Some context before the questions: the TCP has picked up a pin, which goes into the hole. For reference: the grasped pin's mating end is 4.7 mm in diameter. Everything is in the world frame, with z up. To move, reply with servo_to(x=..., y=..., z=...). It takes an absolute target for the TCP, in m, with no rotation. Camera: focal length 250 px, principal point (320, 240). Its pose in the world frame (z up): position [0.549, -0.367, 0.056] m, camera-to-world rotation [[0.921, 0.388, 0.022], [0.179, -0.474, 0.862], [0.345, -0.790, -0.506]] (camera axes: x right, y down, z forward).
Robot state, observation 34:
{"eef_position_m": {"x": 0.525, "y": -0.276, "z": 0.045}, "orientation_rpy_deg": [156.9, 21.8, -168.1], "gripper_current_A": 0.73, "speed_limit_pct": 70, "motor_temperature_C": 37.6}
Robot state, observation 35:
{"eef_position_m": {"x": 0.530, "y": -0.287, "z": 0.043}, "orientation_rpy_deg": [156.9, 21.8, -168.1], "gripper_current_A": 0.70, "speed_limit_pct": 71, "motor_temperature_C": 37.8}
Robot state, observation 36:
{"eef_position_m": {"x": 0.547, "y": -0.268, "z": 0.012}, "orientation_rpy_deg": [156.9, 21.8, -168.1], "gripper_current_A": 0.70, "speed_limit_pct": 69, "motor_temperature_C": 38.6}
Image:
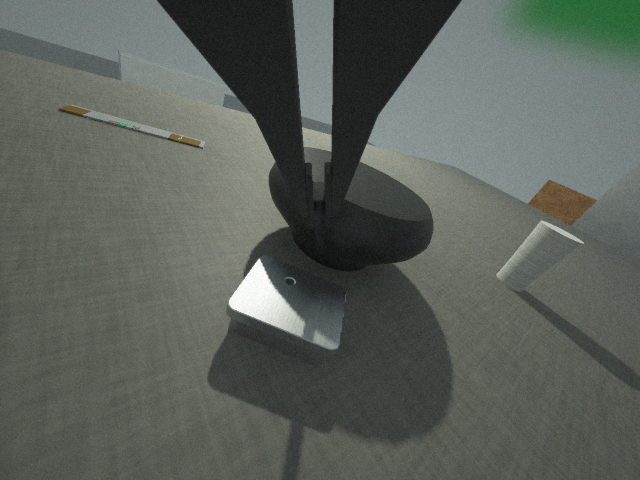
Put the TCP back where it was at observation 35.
servo_to(x=0.530, y=-0.287, z=0.043)
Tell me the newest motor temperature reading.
38.6 C
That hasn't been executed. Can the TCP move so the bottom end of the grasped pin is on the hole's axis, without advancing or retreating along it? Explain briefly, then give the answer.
Now at {"x": 0.547, "y": -0.268, "z": 0.012}
Move by {"x": -0.010, "y": -0.019, "z": 0.000}
x: 0.547 - 0.010 = 0.537
y: -0.268 - 0.019 = -0.287
z: 0.012 + 0.000 = 0.012
Answer: servo_to(x=0.537, y=-0.287, z=0.012)
